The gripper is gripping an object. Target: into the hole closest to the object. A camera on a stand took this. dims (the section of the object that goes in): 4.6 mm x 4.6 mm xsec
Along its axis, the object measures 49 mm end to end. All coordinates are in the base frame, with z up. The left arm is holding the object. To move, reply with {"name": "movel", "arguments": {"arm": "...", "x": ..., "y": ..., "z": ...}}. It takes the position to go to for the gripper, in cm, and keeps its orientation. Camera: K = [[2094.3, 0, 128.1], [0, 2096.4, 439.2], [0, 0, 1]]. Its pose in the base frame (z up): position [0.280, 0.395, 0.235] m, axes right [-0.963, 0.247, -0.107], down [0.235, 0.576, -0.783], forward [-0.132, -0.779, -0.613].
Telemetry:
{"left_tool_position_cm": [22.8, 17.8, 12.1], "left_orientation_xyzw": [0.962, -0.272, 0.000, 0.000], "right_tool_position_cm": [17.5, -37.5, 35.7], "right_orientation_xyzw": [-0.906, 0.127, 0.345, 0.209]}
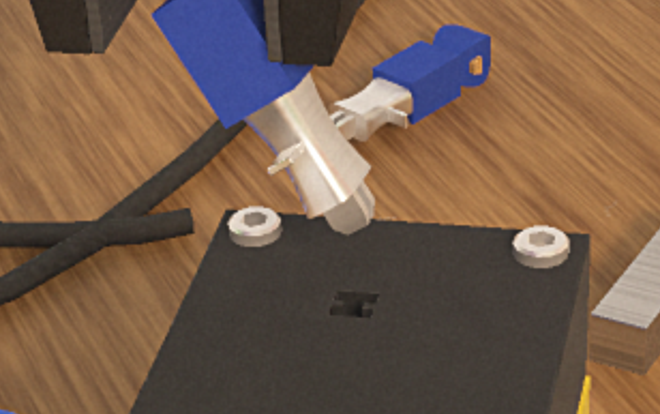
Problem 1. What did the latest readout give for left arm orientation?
[0.962, -0.272, 0.000, 0.000]
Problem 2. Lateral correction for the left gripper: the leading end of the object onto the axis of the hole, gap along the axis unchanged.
{"name": "movel", "arguments": {"arm": "left", "x": 22.9, "y": 17.7, "z": 12.1}}
